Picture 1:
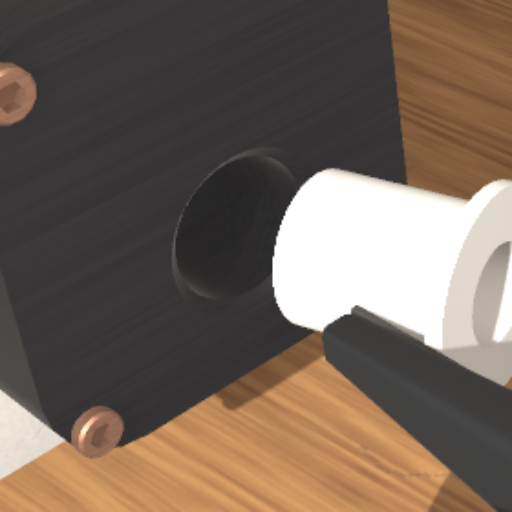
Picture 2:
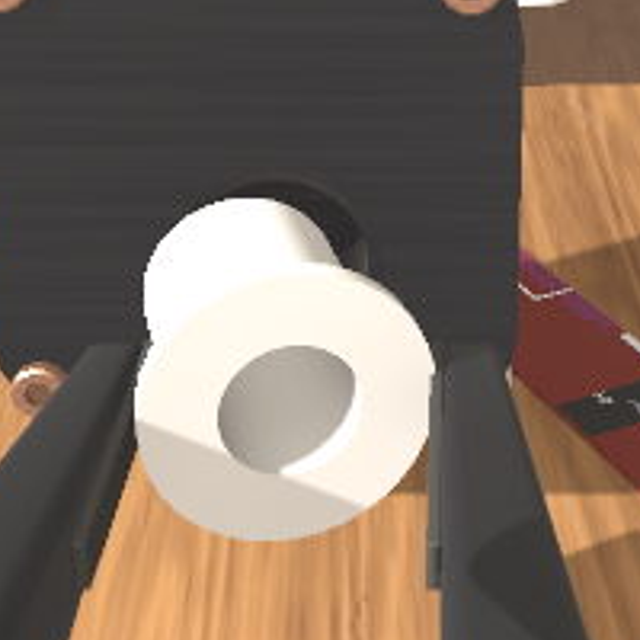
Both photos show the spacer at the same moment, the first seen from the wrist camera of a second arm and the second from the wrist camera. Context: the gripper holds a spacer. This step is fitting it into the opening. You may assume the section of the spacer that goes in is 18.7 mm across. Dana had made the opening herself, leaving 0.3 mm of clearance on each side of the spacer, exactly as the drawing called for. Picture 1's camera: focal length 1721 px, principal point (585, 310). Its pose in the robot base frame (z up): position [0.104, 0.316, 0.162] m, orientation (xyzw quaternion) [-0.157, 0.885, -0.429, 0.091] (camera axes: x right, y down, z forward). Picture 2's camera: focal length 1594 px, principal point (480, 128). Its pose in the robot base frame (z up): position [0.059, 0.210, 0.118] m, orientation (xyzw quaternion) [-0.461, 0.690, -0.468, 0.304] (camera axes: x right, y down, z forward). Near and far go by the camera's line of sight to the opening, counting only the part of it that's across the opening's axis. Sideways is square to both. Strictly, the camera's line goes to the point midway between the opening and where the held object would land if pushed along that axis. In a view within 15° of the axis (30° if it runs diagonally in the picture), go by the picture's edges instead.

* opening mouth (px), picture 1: (248, 233)
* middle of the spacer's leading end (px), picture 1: (320, 247)
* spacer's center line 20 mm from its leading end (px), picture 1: (470, 287)
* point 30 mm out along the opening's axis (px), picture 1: (412, 332)
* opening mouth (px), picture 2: (277, 269)
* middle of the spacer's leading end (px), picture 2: (241, 287)
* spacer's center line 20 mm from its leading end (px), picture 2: (282, 389)
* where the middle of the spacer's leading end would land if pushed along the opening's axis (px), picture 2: (260, 213)
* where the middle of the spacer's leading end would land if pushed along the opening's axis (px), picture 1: (230, 195)
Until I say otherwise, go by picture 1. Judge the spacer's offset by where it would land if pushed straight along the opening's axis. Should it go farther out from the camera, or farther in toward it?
Farther out from the camera, 6 mm.
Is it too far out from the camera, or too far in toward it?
Too far in toward the camera, 6 mm.
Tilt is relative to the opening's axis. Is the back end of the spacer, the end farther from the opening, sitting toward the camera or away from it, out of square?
Away from it
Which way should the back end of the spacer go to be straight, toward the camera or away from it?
Toward the camera, by 10°.
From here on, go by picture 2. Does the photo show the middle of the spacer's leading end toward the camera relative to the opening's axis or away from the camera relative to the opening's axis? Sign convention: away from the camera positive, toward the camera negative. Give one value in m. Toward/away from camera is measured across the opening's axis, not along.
-0.006
